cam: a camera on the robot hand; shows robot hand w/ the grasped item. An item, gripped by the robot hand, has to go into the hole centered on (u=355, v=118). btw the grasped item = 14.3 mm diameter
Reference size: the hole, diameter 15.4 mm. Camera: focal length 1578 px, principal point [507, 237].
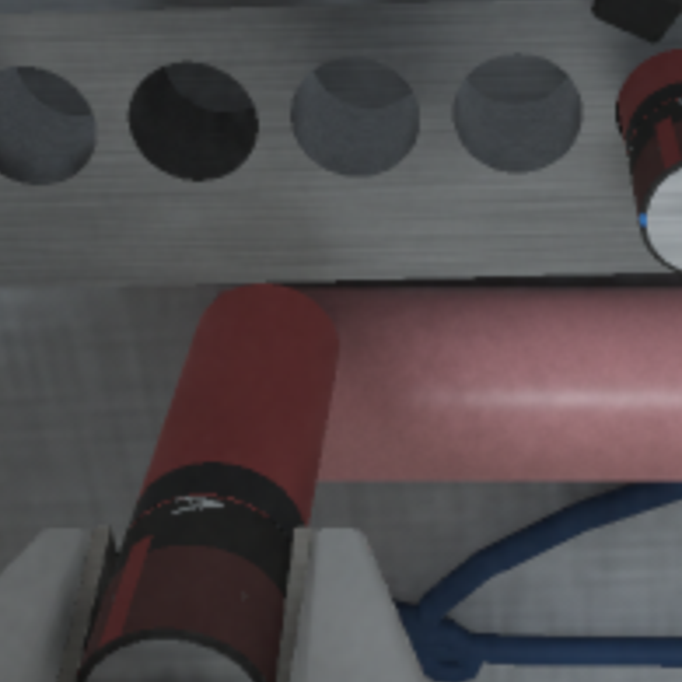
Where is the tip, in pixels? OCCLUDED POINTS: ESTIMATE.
[267, 344]

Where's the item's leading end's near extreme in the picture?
[281, 283]

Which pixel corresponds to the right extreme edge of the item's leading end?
[338, 359]

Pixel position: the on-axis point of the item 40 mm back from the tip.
[197, 615]

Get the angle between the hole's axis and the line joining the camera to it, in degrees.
24 degrees

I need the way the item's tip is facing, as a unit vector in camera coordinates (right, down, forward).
[0.00, -0.46, 0.89]

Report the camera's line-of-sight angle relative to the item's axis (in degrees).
32 degrees

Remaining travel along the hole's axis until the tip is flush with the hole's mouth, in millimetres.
38.5 mm

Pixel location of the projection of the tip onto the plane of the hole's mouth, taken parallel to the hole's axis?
[309, 178]

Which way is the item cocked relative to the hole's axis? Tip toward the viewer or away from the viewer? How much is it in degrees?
0 degrees

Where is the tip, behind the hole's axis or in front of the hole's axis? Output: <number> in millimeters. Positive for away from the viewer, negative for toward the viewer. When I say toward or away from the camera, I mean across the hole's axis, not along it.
9.1

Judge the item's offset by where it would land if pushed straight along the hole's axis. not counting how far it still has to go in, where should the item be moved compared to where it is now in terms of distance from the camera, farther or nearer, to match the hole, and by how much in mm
nearer, 9.1 mm
